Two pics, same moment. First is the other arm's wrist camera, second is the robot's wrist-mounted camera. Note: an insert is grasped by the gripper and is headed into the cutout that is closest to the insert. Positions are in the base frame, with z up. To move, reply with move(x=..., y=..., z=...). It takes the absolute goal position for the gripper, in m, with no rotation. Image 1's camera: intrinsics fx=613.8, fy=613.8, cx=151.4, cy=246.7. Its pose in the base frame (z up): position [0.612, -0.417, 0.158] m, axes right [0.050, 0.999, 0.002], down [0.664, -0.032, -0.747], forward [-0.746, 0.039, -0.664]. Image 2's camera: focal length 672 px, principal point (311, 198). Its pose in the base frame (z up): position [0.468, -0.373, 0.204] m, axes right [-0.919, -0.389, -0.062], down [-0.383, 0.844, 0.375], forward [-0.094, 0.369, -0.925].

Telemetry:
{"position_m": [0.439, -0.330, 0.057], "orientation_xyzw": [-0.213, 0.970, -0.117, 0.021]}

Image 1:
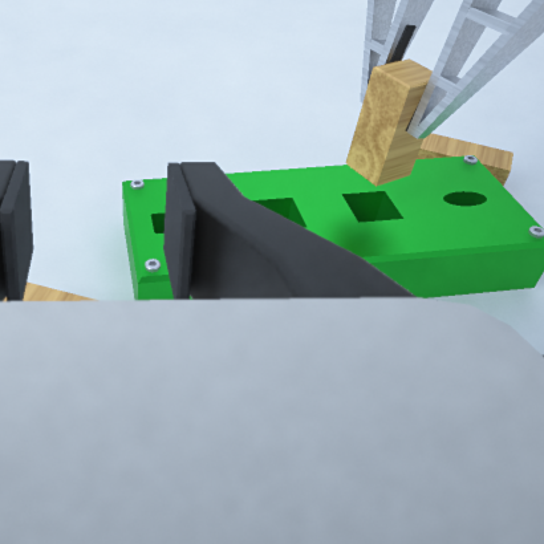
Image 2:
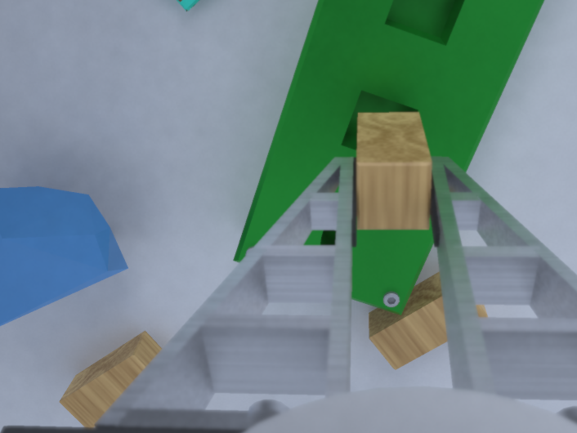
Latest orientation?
[-0.213, 0.970, -0.117, 0.021]
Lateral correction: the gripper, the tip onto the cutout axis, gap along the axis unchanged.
move(x=0.440, y=-0.329, z=0.057)
